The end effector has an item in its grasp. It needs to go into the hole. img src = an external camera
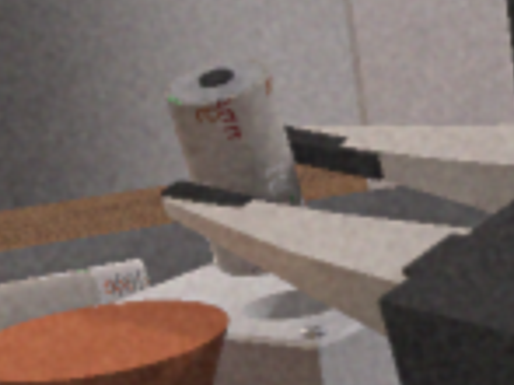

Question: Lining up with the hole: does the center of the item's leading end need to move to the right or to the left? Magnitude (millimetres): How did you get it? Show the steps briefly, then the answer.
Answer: Tip at x=265, y=252, hole at x=296, y=303
Gap along the axis ≈ 13.2 mm
Pushed straight in, it lands at x=272, y=300
Its miss has a component of 23.3 px to the left
Scale that way ≈ 3.92 px/mm
Offset = 23.3 / 3.92 = 5.9 mm
So: 5.9 mm right

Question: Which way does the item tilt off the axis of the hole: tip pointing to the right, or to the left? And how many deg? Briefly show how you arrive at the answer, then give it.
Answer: Tip at x=265, y=252
50 mm back along its center line: x=216, y=80
If it were straight, that would be at x=238, y=64
The difference has a component of 23.4 px to the left
At about 4.07 px/mm, that's 23.4 / 4.07 = 5.7 mm
Its top leans asin(5.7 / 50) = 7° that way, so its tip points to the right
So: 7 degrees right

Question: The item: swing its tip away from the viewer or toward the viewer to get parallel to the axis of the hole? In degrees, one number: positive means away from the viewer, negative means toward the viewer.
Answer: -13

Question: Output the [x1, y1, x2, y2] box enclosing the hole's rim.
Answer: [241, 287, 351, 320]

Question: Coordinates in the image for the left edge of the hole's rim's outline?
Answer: x=241, y=311

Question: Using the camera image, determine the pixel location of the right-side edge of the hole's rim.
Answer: x=351, y=295

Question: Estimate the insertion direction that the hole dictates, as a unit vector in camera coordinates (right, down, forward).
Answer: [0.08, 0.97, 0.25]

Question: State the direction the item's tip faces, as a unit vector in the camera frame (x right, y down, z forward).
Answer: [0.13, 0.87, 0.47]

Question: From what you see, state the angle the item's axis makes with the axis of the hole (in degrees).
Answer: 14
